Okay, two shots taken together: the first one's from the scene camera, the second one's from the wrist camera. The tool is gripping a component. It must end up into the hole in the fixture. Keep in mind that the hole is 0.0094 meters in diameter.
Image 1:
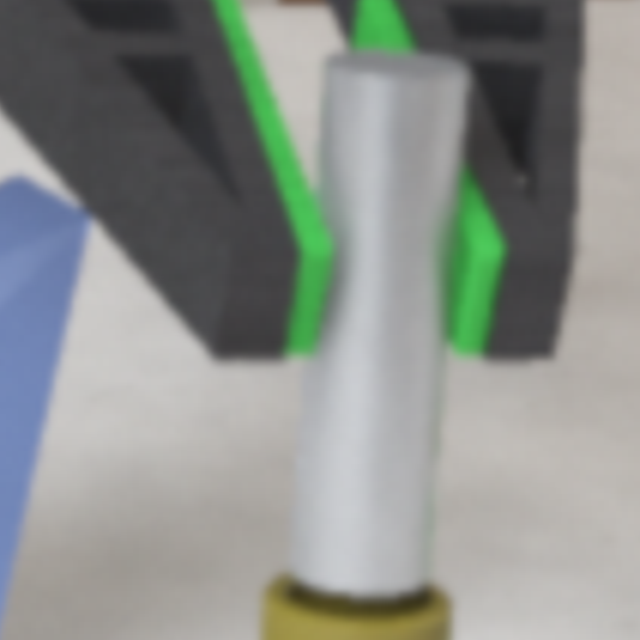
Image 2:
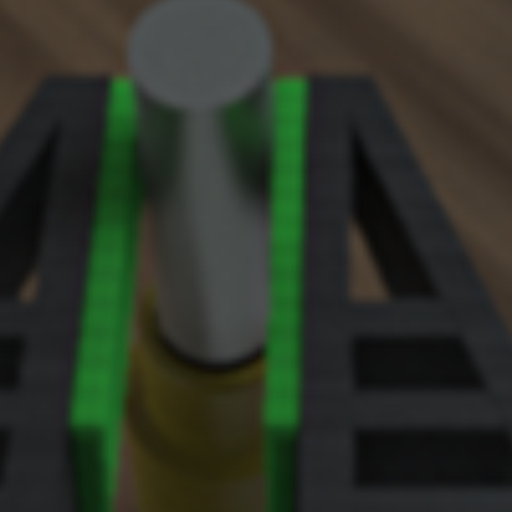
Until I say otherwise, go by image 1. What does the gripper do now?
It's lined up and straight, so guide it straight in.
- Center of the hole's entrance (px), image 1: [358, 593]
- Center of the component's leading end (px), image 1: [360, 571]
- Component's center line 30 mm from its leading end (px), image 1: [392, 118]
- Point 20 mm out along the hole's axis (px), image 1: [379, 294]
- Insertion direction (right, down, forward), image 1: [-0.07, 0.98, 0.19]
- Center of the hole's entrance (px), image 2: [220, 315]
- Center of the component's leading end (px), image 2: [218, 306]
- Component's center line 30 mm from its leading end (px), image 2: [201, 80]
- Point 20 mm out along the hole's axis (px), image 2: [209, 173]
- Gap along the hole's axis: 1.5 mm
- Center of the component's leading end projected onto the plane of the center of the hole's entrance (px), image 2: [219, 316]
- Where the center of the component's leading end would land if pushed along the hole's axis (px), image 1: [358, 593]
